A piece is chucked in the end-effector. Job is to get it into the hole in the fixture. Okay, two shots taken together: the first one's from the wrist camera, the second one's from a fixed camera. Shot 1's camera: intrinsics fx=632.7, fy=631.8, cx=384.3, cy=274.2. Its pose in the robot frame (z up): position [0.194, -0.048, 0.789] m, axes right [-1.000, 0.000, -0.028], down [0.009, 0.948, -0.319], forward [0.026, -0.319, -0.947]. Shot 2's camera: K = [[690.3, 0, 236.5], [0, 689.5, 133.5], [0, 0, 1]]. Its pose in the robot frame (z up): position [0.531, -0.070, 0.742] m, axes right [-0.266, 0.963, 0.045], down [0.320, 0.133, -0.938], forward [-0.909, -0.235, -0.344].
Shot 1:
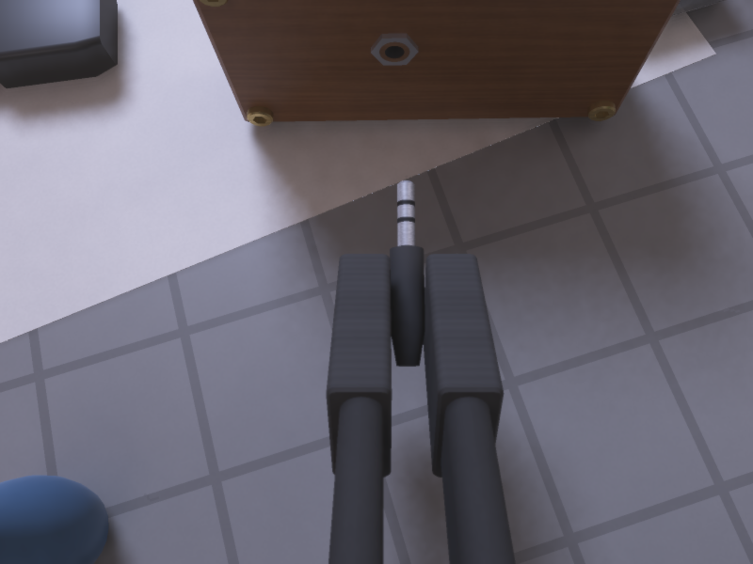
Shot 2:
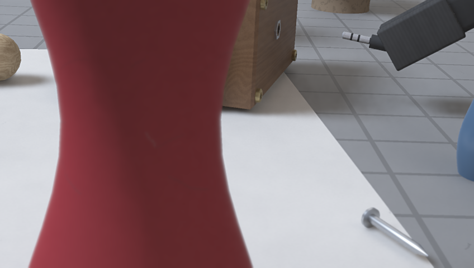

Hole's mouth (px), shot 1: (394, 52)
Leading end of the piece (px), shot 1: (405, 182)
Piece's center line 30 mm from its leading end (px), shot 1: (407, 330)
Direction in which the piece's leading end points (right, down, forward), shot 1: [0.00, -0.98, 0.20]
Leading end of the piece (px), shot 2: (342, 34)
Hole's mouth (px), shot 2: (278, 29)
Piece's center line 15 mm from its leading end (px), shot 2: (372, 41)
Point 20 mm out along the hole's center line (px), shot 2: (318, 33)
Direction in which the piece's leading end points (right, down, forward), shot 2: [-0.95, -0.24, 0.19]
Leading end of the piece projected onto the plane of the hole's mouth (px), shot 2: (279, 28)
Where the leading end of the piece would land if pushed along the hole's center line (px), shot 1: (404, 51)
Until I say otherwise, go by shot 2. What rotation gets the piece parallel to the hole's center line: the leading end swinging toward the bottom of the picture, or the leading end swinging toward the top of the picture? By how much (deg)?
Down, 6.7 degrees
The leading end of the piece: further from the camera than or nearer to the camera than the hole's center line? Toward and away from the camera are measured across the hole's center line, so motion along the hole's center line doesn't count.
Further
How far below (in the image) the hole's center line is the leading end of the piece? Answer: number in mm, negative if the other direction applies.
-0.5
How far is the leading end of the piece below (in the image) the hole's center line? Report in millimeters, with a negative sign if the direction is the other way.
-0.5
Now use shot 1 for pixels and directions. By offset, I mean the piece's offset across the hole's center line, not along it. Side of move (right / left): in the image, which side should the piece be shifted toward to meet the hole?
Left
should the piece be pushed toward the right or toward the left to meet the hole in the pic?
toward the left
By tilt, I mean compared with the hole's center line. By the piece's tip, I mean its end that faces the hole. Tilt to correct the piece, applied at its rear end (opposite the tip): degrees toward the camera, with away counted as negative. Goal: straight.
6.8°
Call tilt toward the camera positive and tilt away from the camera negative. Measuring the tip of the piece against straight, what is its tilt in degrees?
+6.8°
